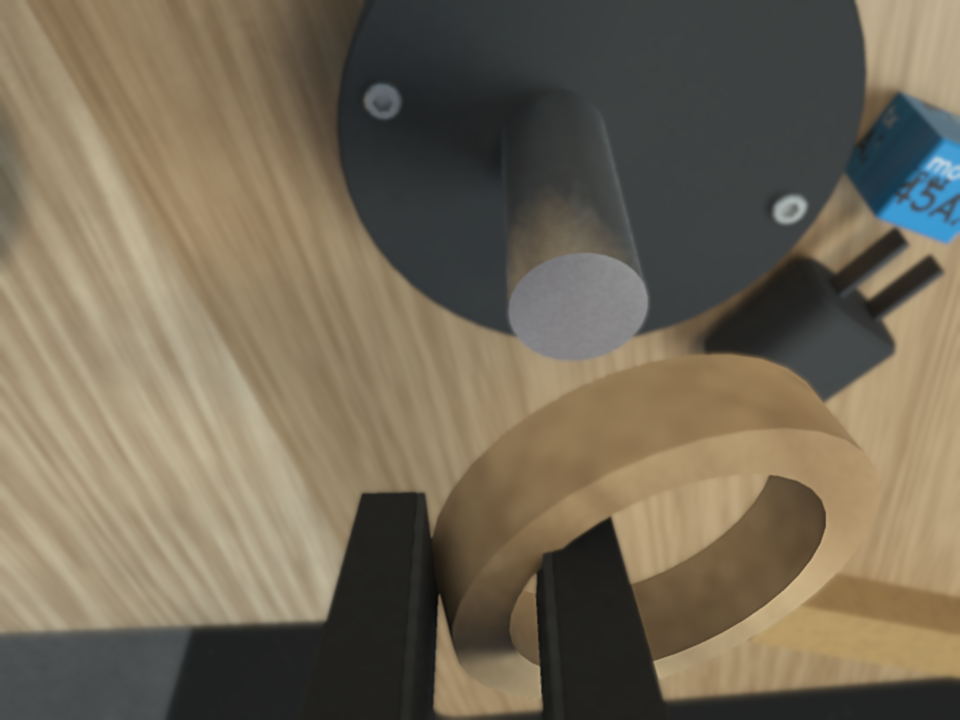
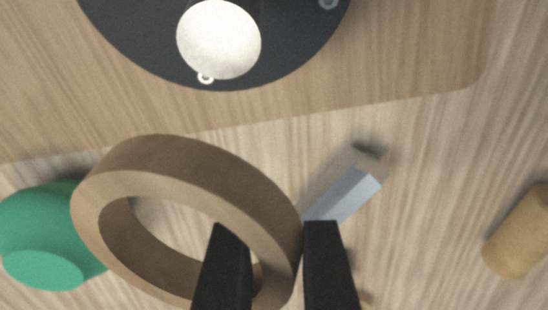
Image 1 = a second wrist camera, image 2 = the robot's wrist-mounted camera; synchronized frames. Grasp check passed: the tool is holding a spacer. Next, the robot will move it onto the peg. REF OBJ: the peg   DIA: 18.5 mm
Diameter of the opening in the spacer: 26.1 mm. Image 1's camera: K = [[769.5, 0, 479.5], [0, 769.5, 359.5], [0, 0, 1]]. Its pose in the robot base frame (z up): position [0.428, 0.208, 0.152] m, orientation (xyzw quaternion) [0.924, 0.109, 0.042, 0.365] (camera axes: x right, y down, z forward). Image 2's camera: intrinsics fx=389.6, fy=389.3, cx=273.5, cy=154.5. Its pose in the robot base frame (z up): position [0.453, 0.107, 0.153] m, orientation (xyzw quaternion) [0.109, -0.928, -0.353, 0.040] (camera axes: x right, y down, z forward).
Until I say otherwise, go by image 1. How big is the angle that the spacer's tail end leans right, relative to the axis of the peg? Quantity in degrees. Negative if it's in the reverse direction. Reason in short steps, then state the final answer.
Leading end at (631, 507)
10 mm back along its center line: (683, 612)
If it were straight, that would be at (650, 616)
The difference has a component of 34.3 px right
At about 13.47 px/mm, that's 34.3 / 13.47 = 2.5 mm
Its tail end leans asin(2.5 / 10) = 14° that way, so its leading end points left
So: 14

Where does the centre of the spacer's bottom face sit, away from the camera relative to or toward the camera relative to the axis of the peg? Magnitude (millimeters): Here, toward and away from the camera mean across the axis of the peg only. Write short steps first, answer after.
Image 1: leading end at (631, 507), peg at (577, 310)
Image 2: leading end at (199, 218), peg at (219, 42)
Let g be the gap along the axis, d the offset away from image 1's camera, and s the offset to the right in image 1
s ≈ 2.3 mm
In image 1 it looks 17.2 mm out along the axis: 0.64 g + 0.77 d - 0.01 s = 17.2
In image 2 it looks 27.6 mm out along the axis: 0.45 g - 0.78 d + 0.45 s = 27.6
Solving: g = 40.1 mm, d = -10.9 mm
So: Toward, 10.9 mm

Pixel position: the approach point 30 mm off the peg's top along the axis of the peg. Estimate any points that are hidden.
(604, 492)

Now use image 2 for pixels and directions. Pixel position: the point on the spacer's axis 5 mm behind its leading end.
(186, 243)

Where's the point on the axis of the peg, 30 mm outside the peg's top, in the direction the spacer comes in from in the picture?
(199, 124)

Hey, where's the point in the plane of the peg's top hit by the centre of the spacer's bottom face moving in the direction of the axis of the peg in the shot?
(224, 86)

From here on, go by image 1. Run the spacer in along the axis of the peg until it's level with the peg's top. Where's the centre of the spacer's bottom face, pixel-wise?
(584, 238)
